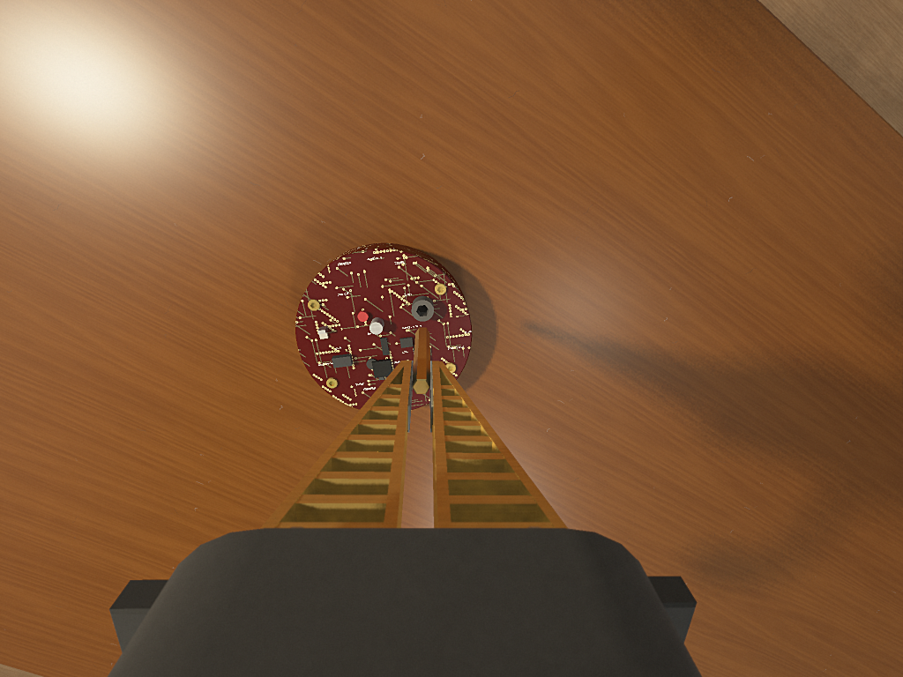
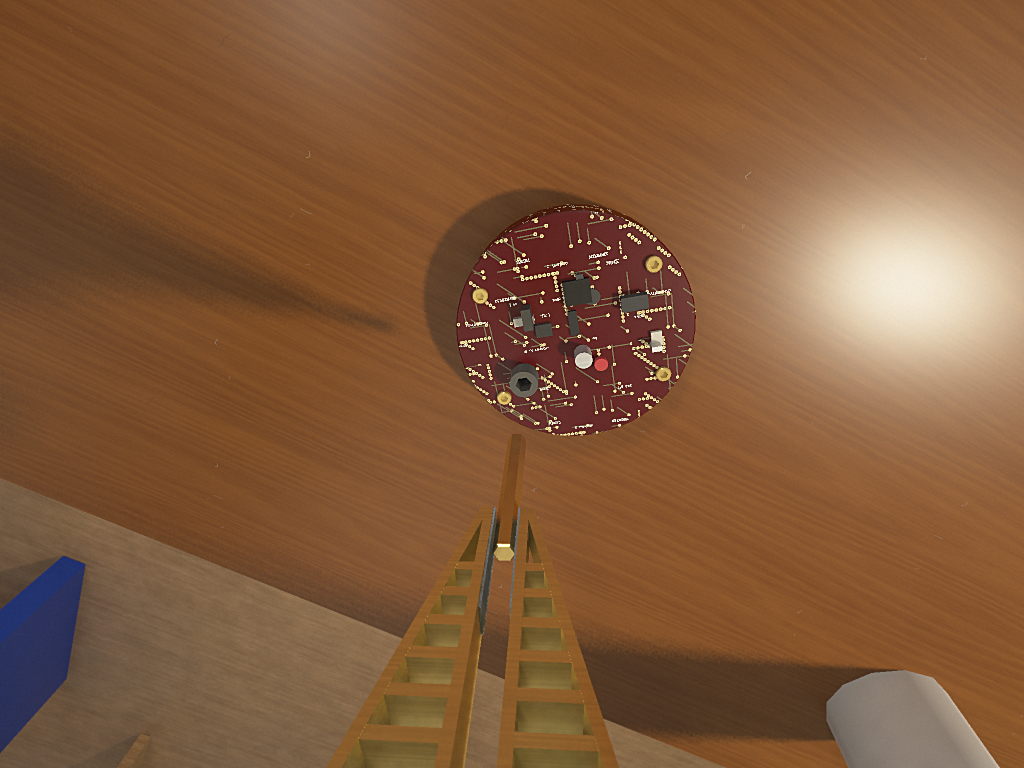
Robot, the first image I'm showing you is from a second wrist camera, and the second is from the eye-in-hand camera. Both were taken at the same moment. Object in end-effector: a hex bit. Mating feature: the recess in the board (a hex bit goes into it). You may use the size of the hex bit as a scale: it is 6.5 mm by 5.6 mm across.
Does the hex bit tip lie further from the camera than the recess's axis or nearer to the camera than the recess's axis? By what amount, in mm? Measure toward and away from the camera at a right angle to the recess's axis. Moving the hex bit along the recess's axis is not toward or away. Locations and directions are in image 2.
further, 2.0 mm

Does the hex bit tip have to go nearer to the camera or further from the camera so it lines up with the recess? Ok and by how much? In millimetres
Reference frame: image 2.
nearer, 2.0 mm

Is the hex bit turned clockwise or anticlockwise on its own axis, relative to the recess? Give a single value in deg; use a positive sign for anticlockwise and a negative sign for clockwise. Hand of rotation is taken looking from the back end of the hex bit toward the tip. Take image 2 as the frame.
-9.3

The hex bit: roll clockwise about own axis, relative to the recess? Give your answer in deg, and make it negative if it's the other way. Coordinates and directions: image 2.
9.3

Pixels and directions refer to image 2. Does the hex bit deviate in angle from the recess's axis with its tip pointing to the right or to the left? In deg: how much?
0.0°

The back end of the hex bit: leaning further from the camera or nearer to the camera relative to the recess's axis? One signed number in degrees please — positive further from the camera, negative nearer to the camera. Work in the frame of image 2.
0.0
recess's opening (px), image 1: (422, 310)
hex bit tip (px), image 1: (422, 333)
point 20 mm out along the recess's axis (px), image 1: (422, 322)
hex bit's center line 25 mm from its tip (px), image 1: (422, 353)
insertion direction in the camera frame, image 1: [-0.05, -0.35, 0.94]
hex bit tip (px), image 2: (517, 440)
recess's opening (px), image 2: (523, 384)
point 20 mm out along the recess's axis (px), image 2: (521, 407)
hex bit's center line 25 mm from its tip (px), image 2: (512, 483)
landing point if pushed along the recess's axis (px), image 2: (523, 388)
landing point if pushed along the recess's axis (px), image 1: (423, 307)
